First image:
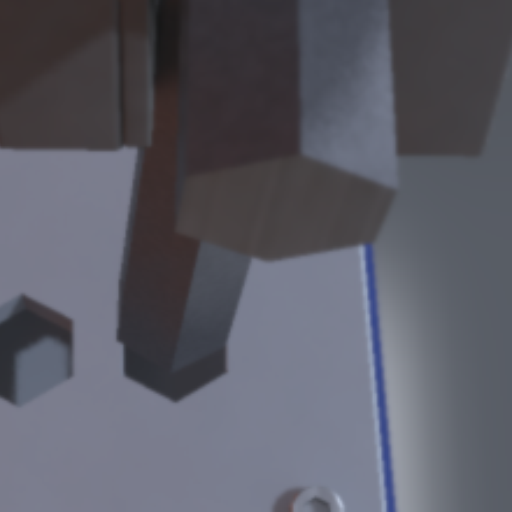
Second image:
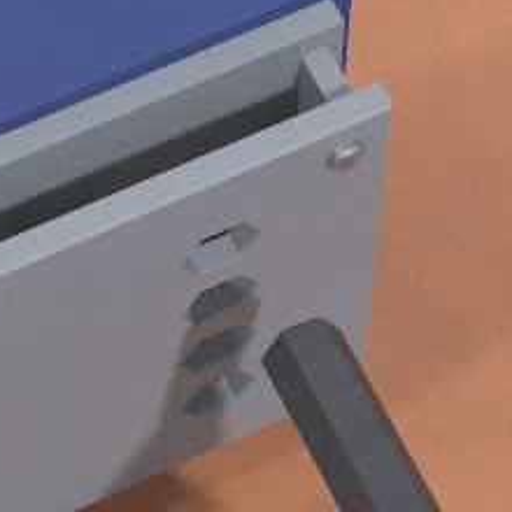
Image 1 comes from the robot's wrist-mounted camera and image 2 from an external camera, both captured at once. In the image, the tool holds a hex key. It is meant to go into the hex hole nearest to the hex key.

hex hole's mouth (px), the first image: (174, 345)
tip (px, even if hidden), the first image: (171, 317)
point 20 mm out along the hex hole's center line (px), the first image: (172, 242)
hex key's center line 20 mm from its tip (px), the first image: (198, 190)
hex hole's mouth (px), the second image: (221, 249)
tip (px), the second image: (298, 341)
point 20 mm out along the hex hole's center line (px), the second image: (308, 411)
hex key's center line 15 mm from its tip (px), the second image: (364, 461)
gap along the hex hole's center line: 12.6 mm
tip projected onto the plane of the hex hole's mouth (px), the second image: (243, 240)
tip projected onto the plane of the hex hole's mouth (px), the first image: (172, 376)
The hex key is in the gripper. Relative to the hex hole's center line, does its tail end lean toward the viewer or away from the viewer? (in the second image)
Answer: toward
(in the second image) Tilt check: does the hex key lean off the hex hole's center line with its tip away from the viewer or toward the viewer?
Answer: away
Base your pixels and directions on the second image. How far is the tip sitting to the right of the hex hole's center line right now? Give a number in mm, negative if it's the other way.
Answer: 2.5
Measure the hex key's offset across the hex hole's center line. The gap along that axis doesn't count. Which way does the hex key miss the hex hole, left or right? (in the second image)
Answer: right
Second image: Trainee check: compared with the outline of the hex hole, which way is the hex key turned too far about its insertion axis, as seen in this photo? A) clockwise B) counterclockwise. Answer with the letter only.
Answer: A
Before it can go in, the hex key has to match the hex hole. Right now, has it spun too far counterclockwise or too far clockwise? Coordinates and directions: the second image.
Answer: clockwise
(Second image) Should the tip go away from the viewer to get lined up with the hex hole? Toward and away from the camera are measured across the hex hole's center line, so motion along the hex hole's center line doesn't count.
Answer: no
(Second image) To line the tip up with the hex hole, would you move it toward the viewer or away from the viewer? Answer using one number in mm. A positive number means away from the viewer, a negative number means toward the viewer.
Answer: -0.8
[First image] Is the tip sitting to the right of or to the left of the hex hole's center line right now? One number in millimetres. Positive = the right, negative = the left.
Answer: -0.2
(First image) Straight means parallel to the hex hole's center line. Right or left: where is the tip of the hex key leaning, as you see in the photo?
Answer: left
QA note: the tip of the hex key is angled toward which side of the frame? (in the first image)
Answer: Left
